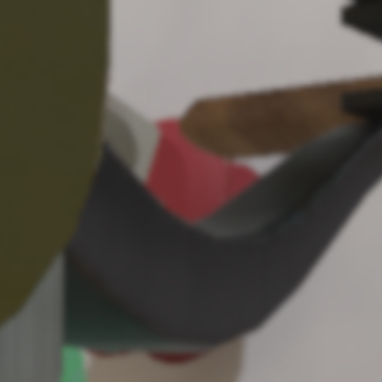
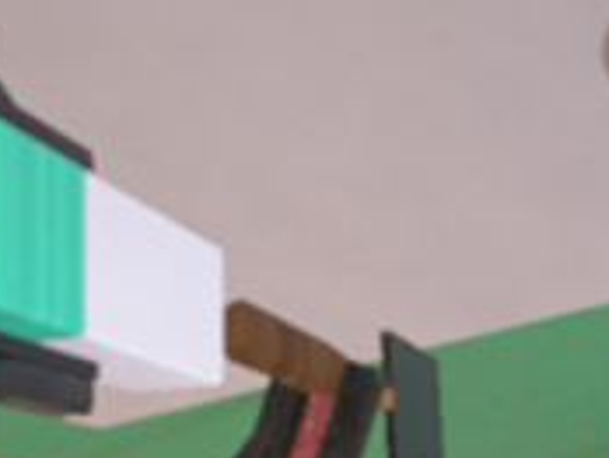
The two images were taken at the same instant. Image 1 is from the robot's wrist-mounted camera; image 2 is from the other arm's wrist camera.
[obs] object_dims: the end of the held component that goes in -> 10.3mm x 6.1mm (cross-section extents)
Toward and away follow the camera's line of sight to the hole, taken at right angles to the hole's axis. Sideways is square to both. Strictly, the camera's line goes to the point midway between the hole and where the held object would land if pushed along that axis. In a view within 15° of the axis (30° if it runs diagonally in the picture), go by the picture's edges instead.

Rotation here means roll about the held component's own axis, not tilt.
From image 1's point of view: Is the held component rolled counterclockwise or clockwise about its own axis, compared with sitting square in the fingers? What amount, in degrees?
22° clockwise
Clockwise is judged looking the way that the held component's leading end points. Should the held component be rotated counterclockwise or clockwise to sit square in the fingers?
counterclockwise
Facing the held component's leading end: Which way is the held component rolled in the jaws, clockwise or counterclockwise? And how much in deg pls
22° counterclockwise
